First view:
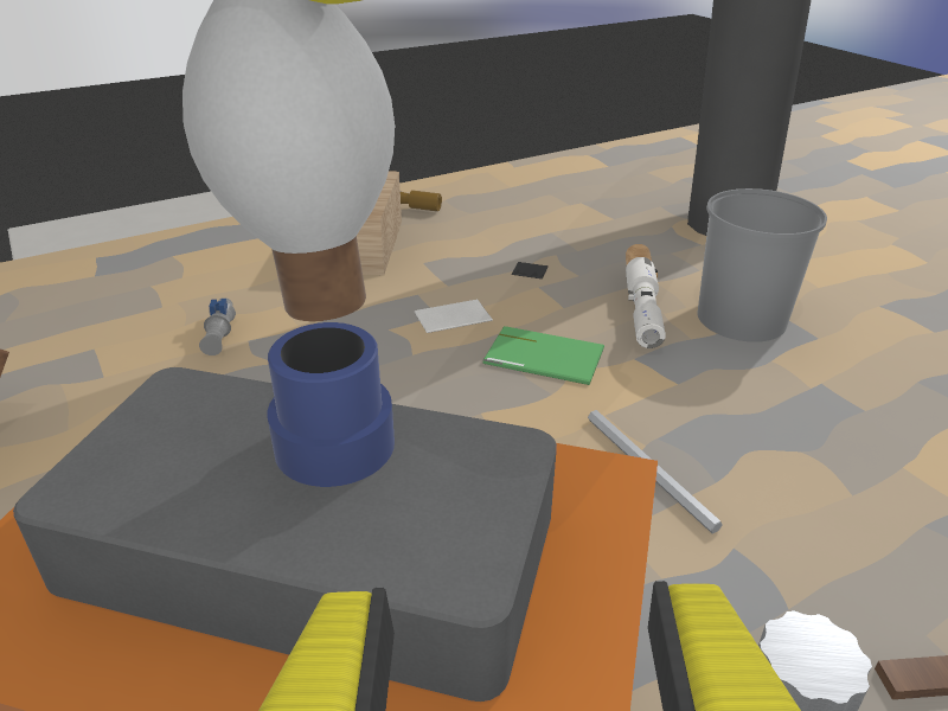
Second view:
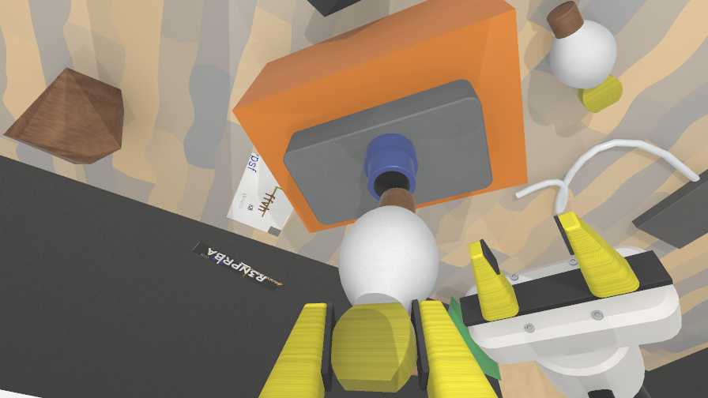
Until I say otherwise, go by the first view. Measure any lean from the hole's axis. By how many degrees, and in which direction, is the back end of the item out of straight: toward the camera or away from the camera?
8°, away from the camera
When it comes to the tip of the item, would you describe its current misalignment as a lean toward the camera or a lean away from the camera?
Toward
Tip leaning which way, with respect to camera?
Toward the camera.
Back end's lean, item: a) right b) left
b
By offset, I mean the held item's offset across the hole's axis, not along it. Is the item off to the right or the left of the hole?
It's off to the right.
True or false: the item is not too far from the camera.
True
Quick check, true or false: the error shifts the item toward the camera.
True
